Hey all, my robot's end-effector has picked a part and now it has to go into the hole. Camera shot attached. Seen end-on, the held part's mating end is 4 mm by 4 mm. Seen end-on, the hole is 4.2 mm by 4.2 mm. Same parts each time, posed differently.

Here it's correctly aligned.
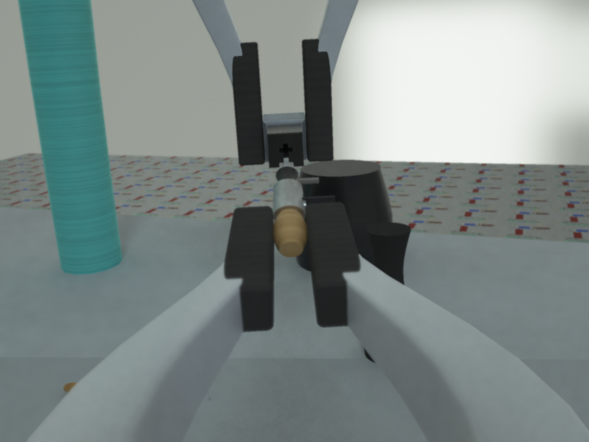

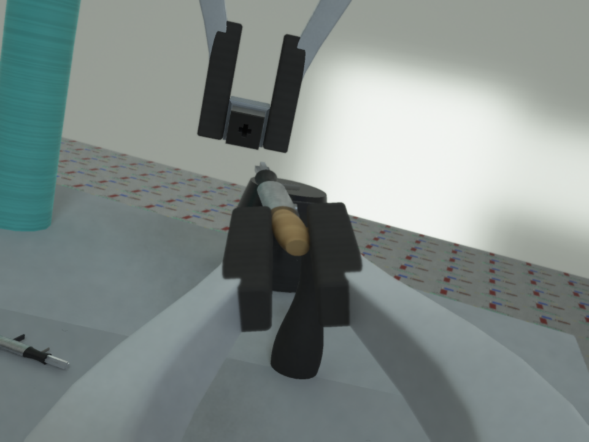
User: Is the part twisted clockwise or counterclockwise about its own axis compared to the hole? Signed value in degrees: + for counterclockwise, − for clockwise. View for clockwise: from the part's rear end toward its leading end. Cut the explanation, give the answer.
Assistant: 3.3

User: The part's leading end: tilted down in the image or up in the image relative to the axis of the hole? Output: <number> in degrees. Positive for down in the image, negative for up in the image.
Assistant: -1.5

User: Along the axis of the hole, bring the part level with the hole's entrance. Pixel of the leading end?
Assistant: (262, 149)

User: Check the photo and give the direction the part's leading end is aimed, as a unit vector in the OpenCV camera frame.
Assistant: [-0.17, -0.35, 0.92]

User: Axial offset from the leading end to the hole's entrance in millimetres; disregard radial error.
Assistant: Can't tell exactly when looking along the axis: probably 18 to 39 mm. A look from the side would settle it.

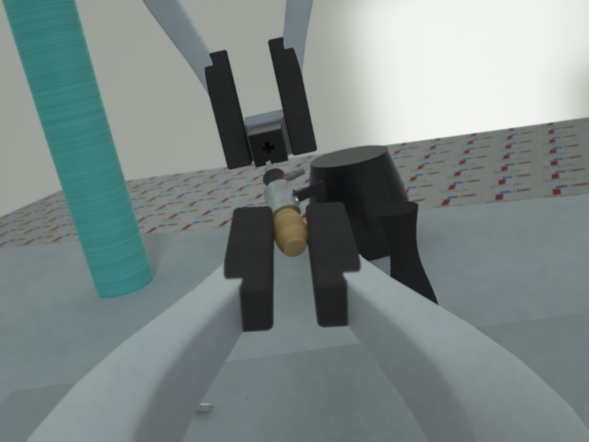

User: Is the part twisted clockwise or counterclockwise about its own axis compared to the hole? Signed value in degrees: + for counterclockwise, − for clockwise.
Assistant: 11.6

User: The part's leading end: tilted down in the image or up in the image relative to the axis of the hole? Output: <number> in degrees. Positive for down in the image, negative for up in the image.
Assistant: 0.9

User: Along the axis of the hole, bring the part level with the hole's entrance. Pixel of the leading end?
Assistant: (271, 147)

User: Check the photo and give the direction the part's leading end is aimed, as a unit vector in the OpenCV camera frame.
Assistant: [-0.12, -0.35, 0.93]

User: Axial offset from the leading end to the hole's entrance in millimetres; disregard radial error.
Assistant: Can't tell exactly when looking along the axis: probably 15 to 36 mm. A look from the side would settle it.

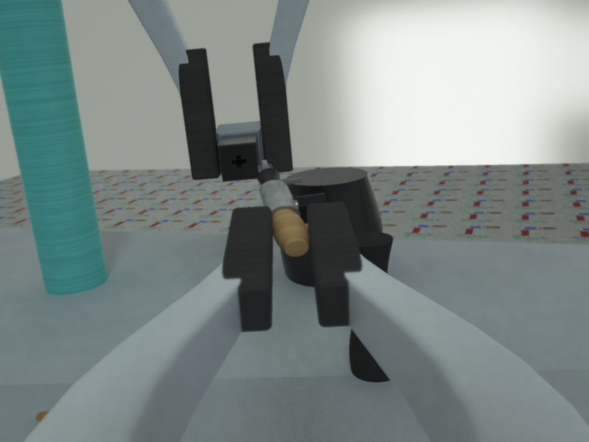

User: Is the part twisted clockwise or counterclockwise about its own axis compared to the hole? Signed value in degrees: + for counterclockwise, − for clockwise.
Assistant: 0.3

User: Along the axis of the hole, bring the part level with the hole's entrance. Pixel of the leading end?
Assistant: (264, 164)

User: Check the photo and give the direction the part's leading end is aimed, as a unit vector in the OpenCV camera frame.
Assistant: [-0.15, -0.36, 0.92]

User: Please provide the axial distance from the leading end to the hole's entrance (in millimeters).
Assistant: 2 mm

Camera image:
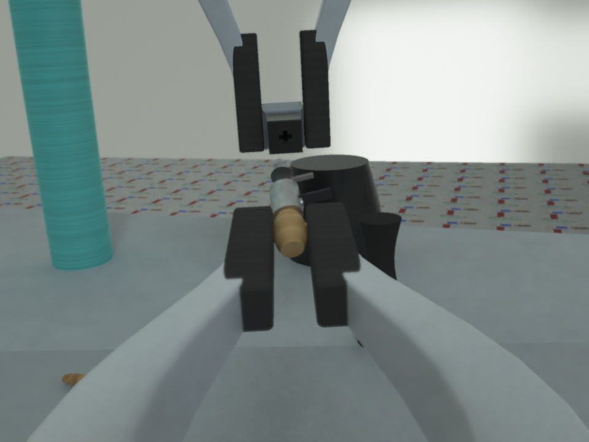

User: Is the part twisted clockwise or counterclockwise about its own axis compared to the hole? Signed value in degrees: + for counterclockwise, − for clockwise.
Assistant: 10.1

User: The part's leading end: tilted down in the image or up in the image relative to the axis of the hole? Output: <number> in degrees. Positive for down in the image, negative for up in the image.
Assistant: 0.0

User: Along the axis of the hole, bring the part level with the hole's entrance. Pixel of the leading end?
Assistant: (277, 144)

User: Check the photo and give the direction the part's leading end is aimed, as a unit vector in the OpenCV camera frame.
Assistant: [-0.07, -0.37, 0.93]

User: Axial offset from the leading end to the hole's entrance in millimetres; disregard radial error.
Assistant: Can't tell exactly when looking along the axis: probably 16 to 37 mm. A look from the side would settle it.

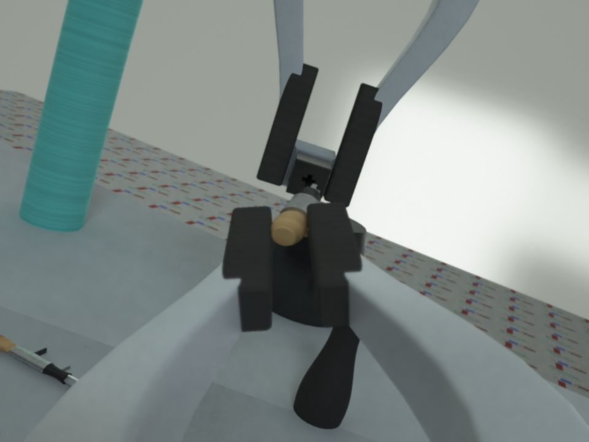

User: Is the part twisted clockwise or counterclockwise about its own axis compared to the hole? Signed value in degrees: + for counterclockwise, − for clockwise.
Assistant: 0.9

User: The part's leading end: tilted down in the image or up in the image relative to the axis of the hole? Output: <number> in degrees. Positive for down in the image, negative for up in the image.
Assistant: 6.2

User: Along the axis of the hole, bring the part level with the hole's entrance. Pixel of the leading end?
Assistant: (313, 183)

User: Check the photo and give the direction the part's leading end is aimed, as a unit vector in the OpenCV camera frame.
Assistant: [0.13, -0.20, 0.97]

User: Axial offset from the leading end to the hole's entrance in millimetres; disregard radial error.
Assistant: Can't tell exactly when looking along the axis: probably 0 to 20 mm. A look from the side would settle it.

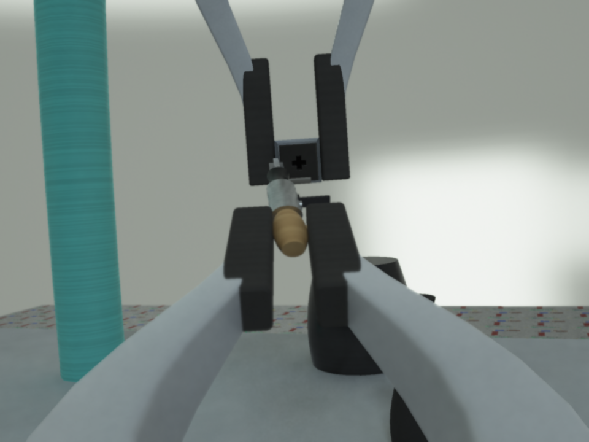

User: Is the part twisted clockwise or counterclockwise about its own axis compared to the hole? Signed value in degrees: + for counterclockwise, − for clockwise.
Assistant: -1.0

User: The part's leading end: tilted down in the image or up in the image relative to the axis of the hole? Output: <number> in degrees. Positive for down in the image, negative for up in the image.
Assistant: -14.1

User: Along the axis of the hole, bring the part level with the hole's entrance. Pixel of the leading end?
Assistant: (276, 164)

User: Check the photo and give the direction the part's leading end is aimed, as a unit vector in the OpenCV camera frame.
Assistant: [-0.09, -0.37, 0.93]

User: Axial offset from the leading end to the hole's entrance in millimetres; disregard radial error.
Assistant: Can't tell exactly when looking along the axis: probably 0 to 14 mm. A look from the side would settle it.

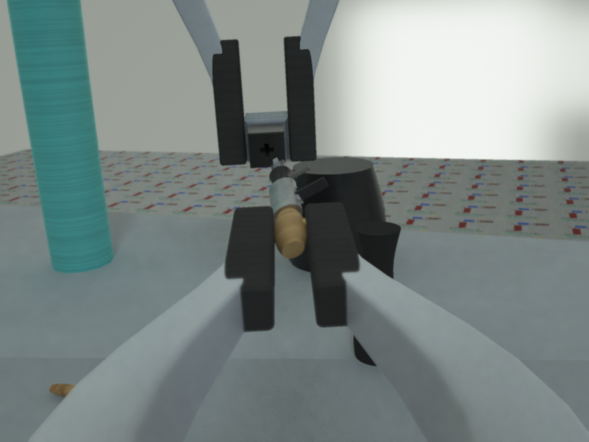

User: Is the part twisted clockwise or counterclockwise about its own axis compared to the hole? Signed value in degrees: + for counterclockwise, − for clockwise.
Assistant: 25.4

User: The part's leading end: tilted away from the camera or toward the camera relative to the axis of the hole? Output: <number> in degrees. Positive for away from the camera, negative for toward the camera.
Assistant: 0.3

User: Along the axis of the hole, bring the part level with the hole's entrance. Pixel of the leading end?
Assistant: (278, 153)

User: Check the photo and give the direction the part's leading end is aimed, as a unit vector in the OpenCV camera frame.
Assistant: [-0.08, -0.37, 0.92]

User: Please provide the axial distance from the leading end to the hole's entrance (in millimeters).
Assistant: 12 mm
